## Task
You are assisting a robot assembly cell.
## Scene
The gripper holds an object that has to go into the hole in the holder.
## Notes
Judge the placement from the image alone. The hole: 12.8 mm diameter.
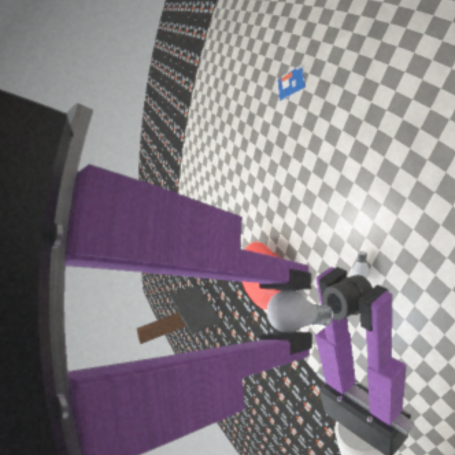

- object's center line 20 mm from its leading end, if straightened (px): [298, 328]
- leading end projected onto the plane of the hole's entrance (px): [338, 310]
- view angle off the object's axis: 50 degrees
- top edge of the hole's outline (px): [329, 293]
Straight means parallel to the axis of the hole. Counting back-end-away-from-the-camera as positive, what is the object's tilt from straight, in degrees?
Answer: -7 degrees
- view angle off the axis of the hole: 50 degrees
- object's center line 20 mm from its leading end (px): [297, 312]
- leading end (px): [326, 316]
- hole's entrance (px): [334, 303]
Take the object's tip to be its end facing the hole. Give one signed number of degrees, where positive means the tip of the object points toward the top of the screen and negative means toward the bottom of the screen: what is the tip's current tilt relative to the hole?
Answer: -24
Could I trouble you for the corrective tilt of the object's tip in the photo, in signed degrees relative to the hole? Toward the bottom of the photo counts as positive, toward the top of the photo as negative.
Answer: -24°
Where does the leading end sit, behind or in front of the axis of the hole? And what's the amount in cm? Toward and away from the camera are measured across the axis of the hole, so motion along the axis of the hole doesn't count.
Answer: in front, 0.1 cm
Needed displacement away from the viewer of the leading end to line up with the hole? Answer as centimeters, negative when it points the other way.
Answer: 0.1
